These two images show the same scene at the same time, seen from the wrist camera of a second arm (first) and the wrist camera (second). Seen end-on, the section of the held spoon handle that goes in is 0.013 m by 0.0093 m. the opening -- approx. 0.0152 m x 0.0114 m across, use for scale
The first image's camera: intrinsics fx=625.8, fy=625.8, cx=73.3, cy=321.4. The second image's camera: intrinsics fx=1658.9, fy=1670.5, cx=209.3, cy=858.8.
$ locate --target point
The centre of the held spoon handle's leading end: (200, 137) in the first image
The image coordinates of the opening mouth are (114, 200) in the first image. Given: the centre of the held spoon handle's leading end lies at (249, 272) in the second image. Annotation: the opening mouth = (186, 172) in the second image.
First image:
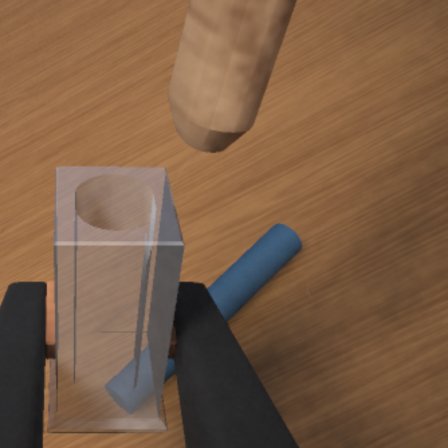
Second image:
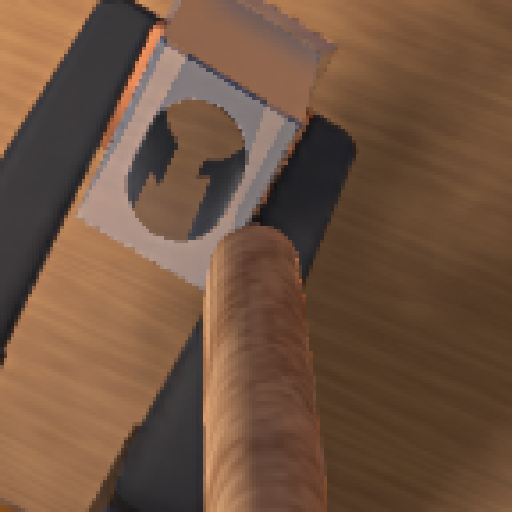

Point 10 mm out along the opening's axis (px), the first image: (118, 135)
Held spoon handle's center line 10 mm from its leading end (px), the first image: (223, 59)
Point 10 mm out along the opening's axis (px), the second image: (175, 197)
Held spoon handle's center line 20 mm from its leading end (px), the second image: (254, 351)
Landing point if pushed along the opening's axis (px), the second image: (257, 241)
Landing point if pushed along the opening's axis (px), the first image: (189, 210)
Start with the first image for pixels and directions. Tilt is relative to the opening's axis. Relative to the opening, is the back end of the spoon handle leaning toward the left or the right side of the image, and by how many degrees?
Toward the right side, 7 degrees
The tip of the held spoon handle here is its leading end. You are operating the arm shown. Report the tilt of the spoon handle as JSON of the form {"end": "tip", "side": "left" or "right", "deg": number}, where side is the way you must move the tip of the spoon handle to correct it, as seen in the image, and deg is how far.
{"end": "tip", "side": "right", "deg": 7}
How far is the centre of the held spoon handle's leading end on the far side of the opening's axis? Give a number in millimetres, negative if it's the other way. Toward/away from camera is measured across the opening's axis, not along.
-1
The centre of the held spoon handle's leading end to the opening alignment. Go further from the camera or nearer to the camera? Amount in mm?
1 mm further
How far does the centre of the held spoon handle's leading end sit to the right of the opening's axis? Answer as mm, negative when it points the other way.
11
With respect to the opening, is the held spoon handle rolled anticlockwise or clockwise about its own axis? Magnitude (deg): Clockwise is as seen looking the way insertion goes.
17° anticlockwise
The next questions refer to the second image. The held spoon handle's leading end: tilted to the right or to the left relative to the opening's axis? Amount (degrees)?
7° left
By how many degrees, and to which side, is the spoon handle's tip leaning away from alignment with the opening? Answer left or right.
7 degrees, left
